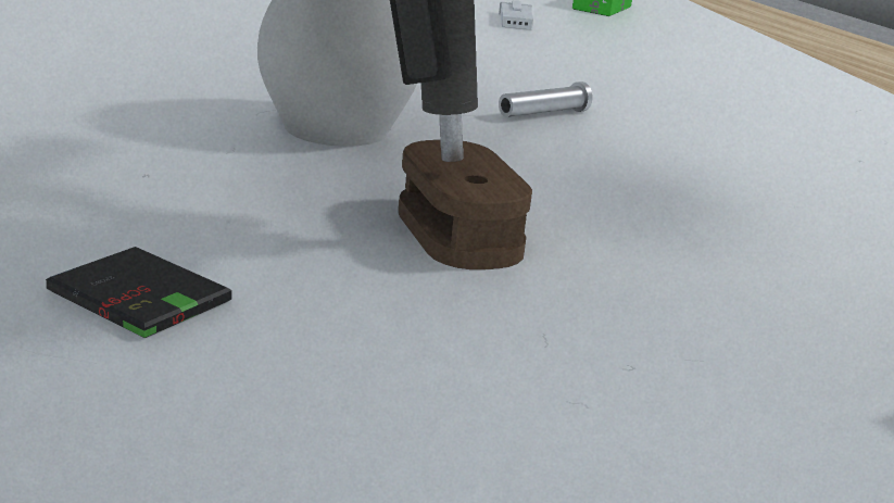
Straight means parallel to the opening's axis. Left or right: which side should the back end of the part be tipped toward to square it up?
Right
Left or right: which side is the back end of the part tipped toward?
Left
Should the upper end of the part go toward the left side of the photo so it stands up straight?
No
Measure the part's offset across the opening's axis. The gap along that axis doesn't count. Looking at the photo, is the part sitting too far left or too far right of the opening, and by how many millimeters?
Too far left, 6 mm
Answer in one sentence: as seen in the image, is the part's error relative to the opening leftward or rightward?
Its error is leftward.
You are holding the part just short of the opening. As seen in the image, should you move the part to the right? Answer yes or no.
Yes
